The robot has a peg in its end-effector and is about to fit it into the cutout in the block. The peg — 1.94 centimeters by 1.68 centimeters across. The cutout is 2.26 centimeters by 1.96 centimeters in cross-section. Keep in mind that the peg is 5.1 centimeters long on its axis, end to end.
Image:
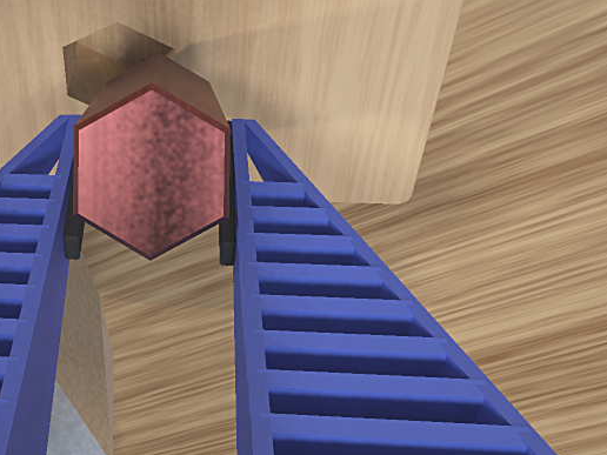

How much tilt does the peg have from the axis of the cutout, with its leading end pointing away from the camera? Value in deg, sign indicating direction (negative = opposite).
35

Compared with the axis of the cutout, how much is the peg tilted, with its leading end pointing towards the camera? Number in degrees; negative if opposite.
-35

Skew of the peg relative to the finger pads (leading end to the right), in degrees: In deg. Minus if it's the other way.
-1

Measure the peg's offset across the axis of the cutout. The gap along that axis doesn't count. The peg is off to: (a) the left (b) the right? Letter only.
b

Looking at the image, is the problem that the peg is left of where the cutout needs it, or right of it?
It's right of it.
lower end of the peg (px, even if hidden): [158, 109]
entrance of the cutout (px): [119, 73]
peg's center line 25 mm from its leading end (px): [155, 133]
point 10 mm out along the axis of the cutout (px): [115, 111]
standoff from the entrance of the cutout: 9 mm
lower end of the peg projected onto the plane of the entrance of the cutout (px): [160, 75]
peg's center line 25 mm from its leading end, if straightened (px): [151, 227]
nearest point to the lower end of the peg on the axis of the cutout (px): [115, 107]
